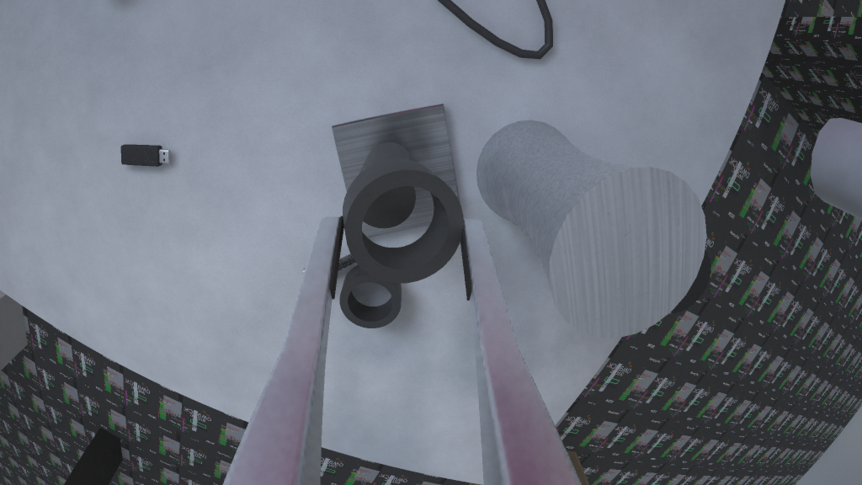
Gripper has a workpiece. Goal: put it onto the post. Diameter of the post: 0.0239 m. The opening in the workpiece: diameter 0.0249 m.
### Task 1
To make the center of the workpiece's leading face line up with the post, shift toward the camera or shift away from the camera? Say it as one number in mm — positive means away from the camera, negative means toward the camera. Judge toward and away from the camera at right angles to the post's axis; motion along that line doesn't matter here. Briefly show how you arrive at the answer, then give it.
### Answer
Leading end at x=395, y=211, post at x=383, y=197
Gap along the axis ≈ 21.0 mm
Pushed straight on, it lands at x=396, y=194
Its miss has a component of 5.2 px toward the camera
Scale that way ≈ 2.63 px/mm
Offset = 5.2 / 2.63 = 2.0 mm
Final answer: 2.0

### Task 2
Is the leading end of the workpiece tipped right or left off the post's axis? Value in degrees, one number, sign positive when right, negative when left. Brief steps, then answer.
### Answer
Leading end at x=395, y=211
10 mm back along its center line: x=401, y=221
If it were straight, that would be at x=395, y=221
The difference has a component of 6.3 px right
At about 3.39 px/mm, that's 6.3 / 3.39 = 1.9 mm
Its tail end leans asin(1.9 / 10) = 11° that way, so its leading end points left
Final answer: -11

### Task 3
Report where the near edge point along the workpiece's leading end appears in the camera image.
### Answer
x=402, y=158

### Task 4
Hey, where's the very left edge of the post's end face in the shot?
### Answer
x=351, y=194

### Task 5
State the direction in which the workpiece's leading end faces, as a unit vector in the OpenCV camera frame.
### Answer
[-0.25, -0.37, 0.90]

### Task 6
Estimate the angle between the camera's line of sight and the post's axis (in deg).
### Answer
16

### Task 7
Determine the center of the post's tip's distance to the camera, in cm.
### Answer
15.3 cm

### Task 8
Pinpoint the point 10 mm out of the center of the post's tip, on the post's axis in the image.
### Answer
x=381, y=205
